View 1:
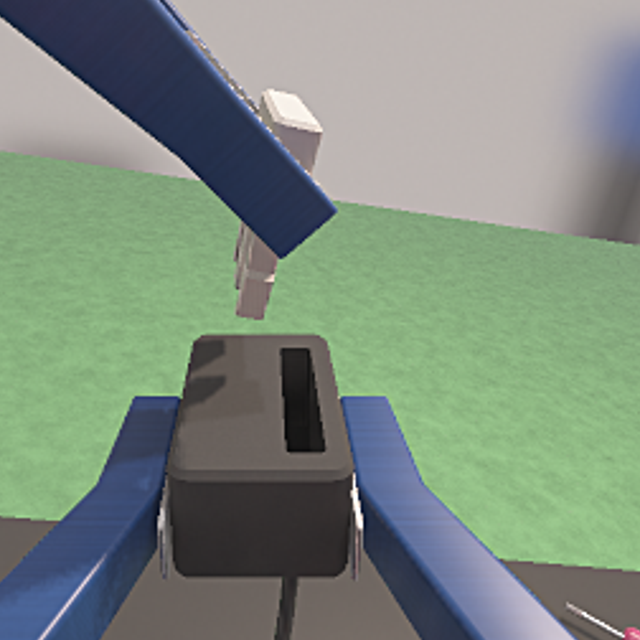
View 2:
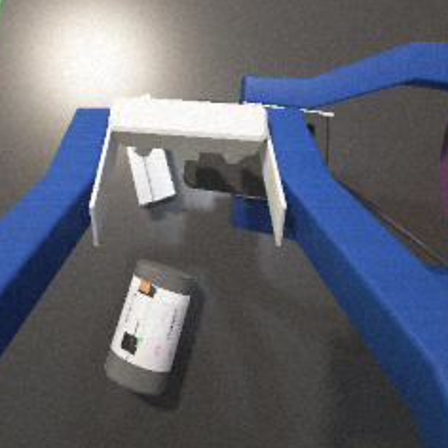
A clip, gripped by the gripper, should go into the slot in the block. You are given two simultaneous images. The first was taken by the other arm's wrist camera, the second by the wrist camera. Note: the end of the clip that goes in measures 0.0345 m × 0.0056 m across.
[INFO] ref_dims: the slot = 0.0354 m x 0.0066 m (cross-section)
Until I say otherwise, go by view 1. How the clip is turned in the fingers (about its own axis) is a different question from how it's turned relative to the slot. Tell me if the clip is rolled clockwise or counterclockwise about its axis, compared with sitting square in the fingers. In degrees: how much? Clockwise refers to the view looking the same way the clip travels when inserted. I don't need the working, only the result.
Clockwise, 4°
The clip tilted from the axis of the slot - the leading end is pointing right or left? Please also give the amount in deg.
Left, 13°
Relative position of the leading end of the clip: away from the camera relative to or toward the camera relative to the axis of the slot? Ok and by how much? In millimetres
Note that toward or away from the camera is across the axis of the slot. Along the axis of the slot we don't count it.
Away, 23.7 mm
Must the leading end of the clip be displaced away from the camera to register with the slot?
No
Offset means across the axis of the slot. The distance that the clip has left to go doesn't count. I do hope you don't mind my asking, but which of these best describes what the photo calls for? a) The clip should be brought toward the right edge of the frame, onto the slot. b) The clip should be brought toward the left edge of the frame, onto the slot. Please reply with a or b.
a
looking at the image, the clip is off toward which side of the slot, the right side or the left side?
the left side
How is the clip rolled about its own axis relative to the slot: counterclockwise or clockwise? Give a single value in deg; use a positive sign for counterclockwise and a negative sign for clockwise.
3
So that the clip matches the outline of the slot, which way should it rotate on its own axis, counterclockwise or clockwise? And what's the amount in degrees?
Clockwise, 3°
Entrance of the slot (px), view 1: (299, 393)
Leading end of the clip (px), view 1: (246, 285)
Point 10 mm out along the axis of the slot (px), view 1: (301, 345)
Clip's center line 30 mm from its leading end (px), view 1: (279, 150)
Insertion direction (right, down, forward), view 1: [0.00, 0.93, 0.37]
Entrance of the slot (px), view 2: (262, 128)
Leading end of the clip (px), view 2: (188, 151)
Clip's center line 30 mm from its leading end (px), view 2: (188, 126)
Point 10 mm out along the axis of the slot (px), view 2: (265, 127)
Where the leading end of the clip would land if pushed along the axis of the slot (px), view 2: (189, 150)
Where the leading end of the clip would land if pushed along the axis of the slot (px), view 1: (247, 334)
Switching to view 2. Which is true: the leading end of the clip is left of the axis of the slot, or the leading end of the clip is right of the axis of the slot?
Left
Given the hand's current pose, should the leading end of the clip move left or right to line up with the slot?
Right
